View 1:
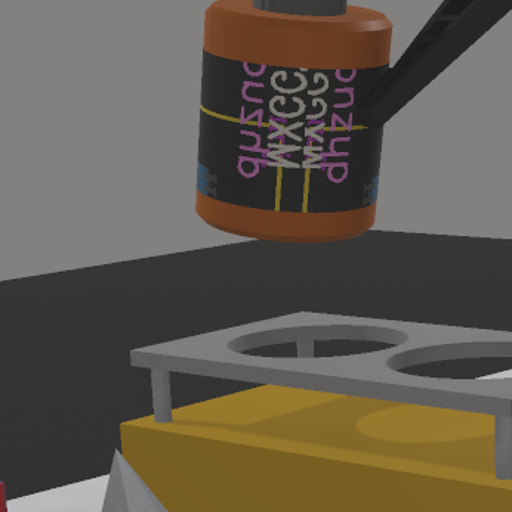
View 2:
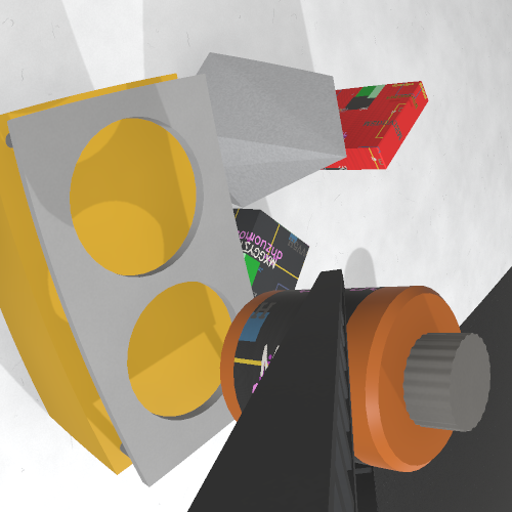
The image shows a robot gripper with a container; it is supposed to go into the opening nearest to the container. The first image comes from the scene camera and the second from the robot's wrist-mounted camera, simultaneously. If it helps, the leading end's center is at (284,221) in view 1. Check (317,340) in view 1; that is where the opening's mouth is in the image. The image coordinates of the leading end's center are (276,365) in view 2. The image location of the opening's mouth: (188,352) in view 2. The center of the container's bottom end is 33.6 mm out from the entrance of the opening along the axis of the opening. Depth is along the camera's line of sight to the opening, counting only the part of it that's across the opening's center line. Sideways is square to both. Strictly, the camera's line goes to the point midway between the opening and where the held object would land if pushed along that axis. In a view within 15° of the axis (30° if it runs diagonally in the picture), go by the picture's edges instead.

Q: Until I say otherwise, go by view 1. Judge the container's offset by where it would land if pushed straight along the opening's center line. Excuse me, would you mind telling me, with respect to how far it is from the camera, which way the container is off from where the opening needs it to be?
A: Too near the camera
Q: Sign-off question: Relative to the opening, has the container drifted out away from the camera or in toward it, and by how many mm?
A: In toward the camera, 6 mm
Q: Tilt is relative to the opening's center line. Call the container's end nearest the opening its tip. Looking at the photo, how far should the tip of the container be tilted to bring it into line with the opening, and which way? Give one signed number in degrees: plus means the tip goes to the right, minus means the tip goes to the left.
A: 7°
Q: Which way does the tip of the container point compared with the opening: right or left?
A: Left
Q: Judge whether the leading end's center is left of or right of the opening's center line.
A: left
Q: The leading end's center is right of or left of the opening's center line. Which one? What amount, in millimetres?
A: 7 mm left
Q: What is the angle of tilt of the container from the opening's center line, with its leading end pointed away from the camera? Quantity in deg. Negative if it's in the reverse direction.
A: 7
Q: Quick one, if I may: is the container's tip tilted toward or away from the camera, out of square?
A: Away
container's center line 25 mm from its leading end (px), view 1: (291,127)
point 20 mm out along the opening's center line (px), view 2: (225,366)
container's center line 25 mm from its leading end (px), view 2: (336,372)
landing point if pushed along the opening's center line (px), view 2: (209,343)
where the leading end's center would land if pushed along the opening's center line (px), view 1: (290,345)
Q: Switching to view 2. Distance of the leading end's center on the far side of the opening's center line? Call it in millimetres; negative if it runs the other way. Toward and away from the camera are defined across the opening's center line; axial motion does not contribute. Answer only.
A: 8
